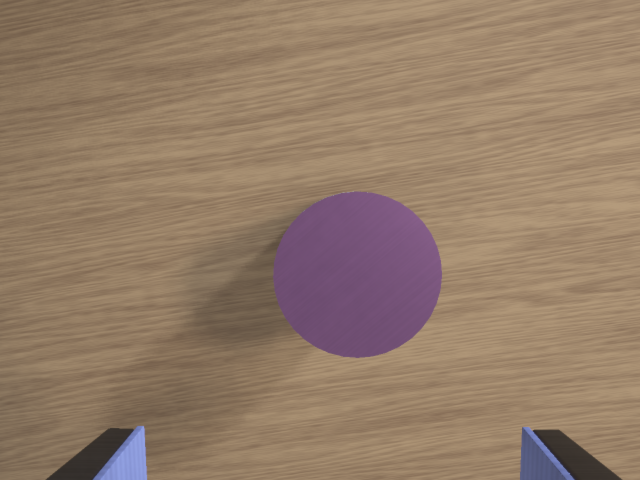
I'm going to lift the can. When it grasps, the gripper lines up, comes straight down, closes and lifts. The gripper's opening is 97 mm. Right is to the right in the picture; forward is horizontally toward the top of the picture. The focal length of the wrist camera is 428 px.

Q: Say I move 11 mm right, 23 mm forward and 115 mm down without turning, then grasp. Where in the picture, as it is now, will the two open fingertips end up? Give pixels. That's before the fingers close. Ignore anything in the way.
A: [258, 281] and [445, 280]

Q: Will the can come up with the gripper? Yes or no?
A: Yes
